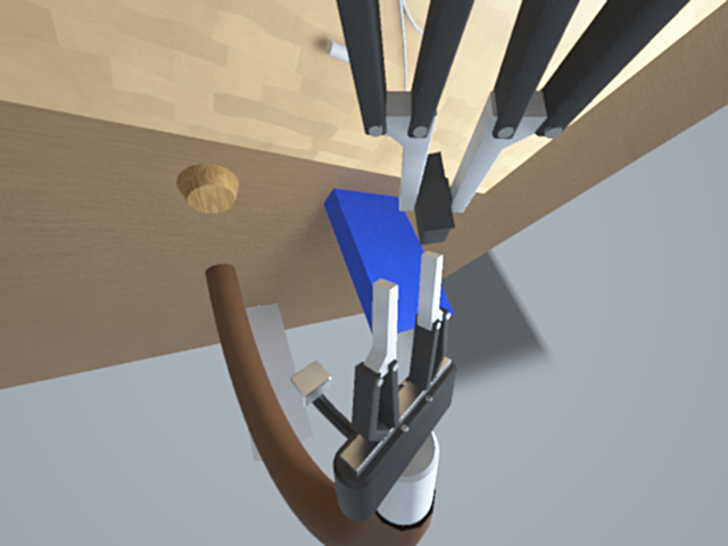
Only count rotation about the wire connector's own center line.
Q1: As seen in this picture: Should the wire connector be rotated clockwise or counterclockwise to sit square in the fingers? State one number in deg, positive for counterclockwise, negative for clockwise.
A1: -10
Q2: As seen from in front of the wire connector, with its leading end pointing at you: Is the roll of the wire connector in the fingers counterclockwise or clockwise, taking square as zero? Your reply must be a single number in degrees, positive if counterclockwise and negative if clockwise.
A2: -10
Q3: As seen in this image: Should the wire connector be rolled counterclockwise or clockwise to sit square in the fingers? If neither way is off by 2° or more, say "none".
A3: Clockwise
